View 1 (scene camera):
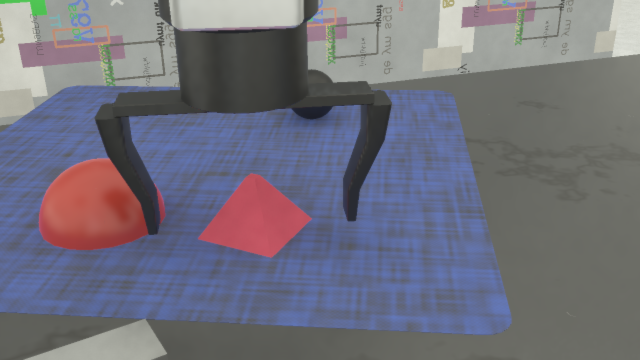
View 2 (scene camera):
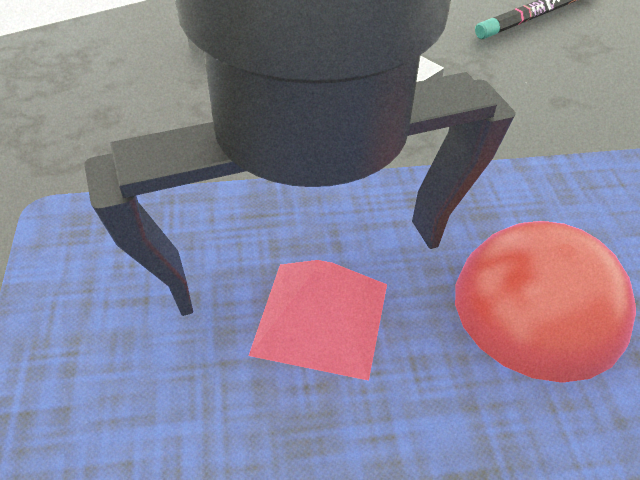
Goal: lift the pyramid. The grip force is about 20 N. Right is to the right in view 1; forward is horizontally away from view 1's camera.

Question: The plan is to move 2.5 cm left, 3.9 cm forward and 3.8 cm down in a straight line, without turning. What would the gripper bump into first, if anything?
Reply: The dome
